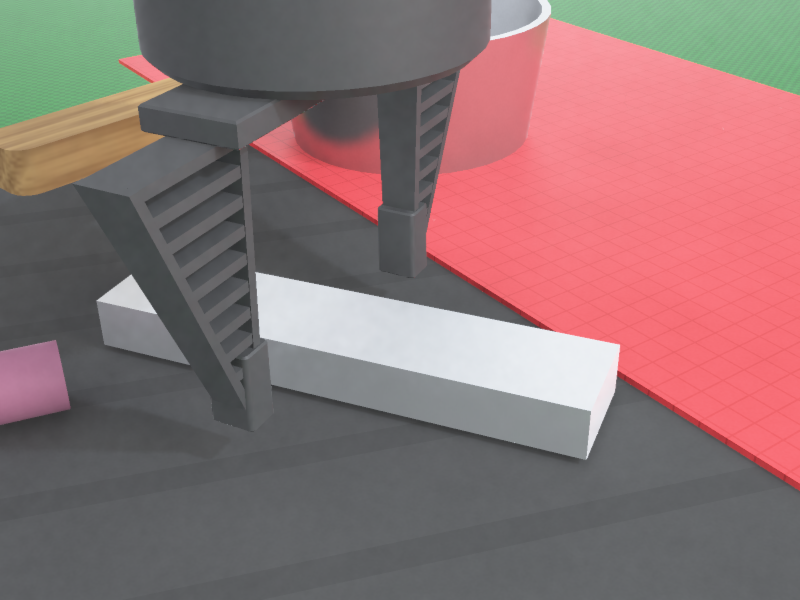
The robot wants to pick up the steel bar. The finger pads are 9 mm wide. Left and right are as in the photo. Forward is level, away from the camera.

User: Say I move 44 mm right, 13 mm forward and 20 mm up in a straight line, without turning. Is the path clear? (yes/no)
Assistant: yes
